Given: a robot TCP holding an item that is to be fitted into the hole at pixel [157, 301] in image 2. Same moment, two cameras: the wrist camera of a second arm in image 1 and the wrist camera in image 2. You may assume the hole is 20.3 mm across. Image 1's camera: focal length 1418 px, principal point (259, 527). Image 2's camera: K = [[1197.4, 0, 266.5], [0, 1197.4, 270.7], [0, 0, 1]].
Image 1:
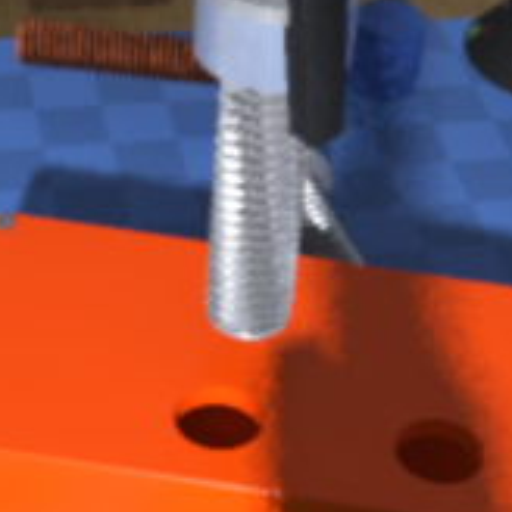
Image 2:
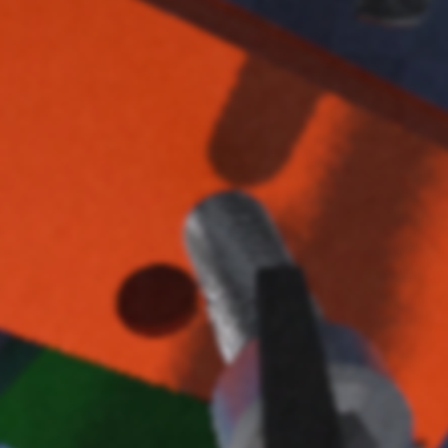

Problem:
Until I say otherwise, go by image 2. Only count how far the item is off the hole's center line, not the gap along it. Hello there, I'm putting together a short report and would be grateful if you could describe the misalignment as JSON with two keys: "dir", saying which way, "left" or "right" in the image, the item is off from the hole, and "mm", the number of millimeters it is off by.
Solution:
{"dir": "right", "mm": 20}
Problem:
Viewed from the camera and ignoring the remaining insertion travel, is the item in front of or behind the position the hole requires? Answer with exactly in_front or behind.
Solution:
in_front
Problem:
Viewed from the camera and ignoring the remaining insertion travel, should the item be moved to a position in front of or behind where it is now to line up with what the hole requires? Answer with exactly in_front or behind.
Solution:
behind
